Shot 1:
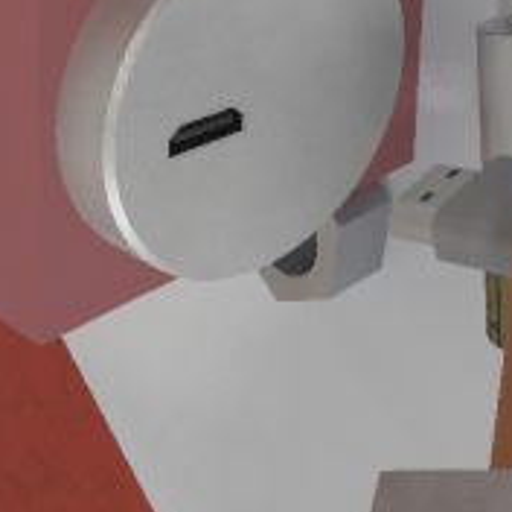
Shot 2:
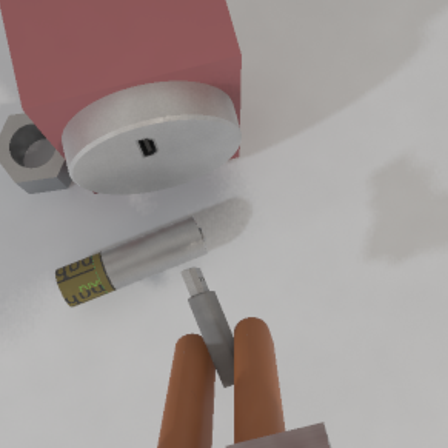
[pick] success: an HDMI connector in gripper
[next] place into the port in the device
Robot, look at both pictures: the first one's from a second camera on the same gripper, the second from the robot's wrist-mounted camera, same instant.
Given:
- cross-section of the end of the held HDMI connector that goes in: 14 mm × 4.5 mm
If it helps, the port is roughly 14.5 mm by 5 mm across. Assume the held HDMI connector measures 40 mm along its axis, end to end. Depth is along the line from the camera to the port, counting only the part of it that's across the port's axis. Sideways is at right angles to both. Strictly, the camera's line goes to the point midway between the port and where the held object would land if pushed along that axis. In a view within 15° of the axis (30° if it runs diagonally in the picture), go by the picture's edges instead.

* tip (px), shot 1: (417, 194)
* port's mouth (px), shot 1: (207, 130)
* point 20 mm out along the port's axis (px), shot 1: (291, 166)
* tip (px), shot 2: (191, 269)
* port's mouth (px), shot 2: (148, 147)
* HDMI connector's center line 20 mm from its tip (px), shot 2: (213, 325)
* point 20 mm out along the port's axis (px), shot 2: (161, 201)
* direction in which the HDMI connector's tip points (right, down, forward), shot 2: [-0.38, -0.92, 0.07]
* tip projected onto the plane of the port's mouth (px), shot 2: (158, 144)
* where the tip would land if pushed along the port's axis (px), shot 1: (207, 107)
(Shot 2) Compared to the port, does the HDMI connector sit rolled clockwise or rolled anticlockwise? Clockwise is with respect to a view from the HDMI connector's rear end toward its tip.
anticlockwise
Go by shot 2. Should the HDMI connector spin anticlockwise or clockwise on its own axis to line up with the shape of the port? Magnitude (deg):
9.1 deg clockwise
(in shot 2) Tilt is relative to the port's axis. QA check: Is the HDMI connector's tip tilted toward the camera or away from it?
The tip is tilted 4.1° toward the camera.
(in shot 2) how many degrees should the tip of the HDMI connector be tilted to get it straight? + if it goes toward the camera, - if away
-4.1°
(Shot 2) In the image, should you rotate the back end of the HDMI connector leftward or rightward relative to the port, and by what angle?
Leftward, 8.0°
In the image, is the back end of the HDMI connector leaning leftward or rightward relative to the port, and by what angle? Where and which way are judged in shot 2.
Rightward, 8.0°
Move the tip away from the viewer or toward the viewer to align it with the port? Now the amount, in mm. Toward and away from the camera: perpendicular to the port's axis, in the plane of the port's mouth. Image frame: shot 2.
0 mm
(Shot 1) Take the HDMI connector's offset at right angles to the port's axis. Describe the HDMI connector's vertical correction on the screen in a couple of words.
Move it down
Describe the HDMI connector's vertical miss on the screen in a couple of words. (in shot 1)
Too far up
